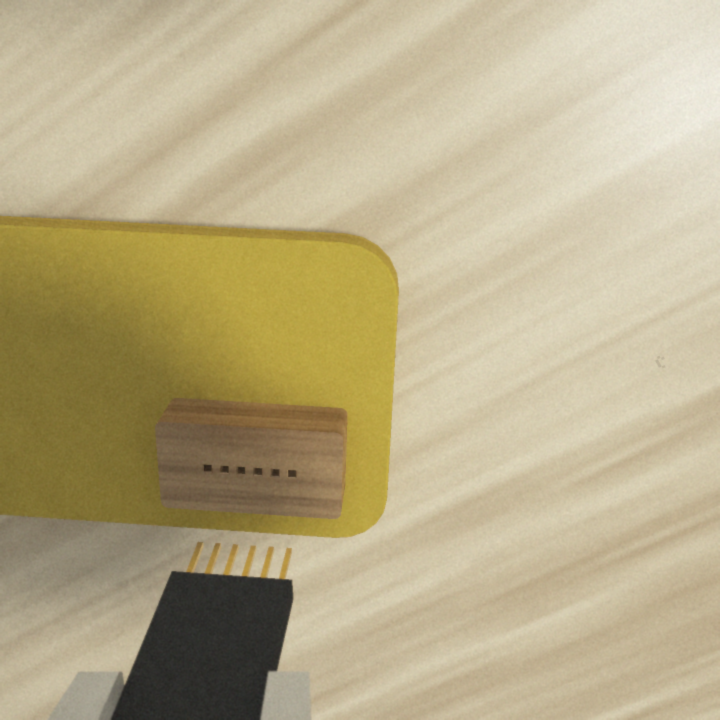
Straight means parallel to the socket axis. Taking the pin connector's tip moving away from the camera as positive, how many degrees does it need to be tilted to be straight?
7°
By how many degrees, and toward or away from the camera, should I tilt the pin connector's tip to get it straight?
7 degrees, away from the camera.
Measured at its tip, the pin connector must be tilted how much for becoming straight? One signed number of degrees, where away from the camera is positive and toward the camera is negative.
+7°
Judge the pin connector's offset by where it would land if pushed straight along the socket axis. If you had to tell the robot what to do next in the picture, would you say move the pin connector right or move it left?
I'd say move it left.
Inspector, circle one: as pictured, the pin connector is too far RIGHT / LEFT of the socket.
Right
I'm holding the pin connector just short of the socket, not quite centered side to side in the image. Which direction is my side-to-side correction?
Leftward.
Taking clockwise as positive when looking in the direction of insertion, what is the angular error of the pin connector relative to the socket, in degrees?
-2°
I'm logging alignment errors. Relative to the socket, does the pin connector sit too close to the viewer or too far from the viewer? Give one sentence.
It sits too far from the viewer.
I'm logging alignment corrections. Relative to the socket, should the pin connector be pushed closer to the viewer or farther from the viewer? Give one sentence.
It should be pushed closer to the viewer.
